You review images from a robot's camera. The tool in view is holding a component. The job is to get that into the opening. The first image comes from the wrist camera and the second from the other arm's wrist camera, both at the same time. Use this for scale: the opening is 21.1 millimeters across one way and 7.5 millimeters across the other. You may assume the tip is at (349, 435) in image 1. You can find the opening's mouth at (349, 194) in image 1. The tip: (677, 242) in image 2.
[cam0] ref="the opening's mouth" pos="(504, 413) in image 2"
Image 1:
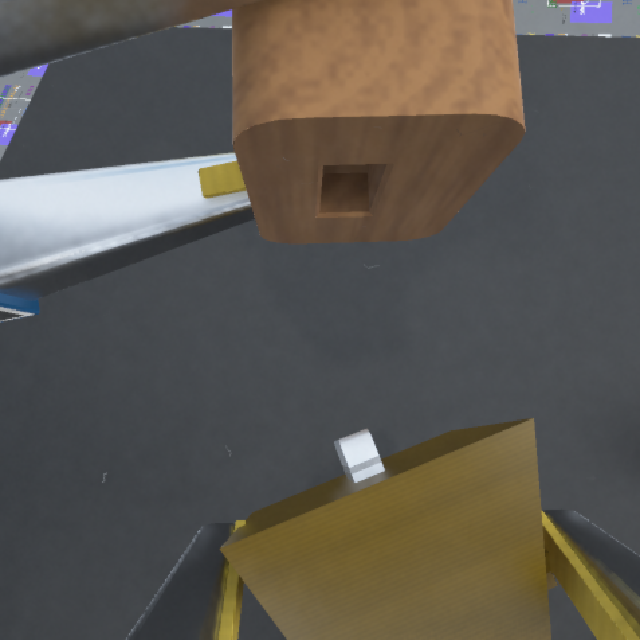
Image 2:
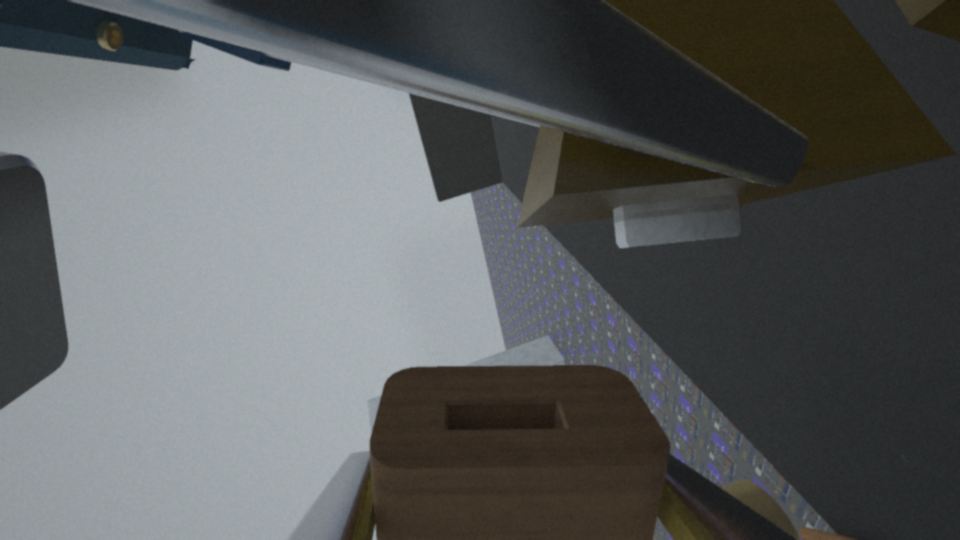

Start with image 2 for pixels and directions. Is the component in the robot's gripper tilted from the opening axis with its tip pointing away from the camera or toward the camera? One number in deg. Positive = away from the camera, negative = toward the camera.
-17
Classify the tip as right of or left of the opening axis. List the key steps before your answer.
Tip at (677, 242), opening at (504, 413)
Gap along the axis ≈ 33.2 mm
Pushed straight in, it lands at (648, 410)
Its miss has a component of 143.2 px right
Scale that way ≈ 5.5 px/mm
Offset = 143.2 / 5.5 = 26.0 mm
So: Right
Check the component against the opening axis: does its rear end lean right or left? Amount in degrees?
Left, 11°
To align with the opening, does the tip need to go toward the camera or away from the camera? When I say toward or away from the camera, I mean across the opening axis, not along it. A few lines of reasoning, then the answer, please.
Image 2: tip at (677, 242), opening at (504, 413)
Image 1: tip at (349, 435), opening at (349, 194)
Let g be the gap along the axis, d the offset away from image 2's camera, and s the offset to the right in image 2
s ≈ 26.0 mm
In image 2 it looks 28.9 mm out along the axis: 0.8 g + 0.59 d - 0.11 s = 28.9
In image 1 it looks -1.9 mm across the axis (right is positive): 0.92 d - 0.39 s = -1.9
Solving: g = 33.1 mm, d = 9.0 mm
So: Toward
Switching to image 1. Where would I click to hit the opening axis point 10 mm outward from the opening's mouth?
(352, 268)
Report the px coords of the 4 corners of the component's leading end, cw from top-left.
(333, 441), (338, 439), (366, 428), (357, 431)
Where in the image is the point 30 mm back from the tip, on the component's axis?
(421, 622)
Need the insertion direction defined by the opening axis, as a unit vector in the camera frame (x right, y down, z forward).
[-0.03, -0.98, 0.17]
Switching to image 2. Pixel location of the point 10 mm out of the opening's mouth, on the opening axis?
(506, 367)
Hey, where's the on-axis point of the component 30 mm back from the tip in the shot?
(659, 61)
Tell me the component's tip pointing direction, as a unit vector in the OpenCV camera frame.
[0.10, 0.99, 0.01]
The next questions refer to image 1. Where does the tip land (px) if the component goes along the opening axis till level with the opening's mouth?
(341, 242)
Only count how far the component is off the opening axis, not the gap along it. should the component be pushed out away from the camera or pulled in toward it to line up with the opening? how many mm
pulled in toward the camera, 27.5 mm
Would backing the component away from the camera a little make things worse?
Yes
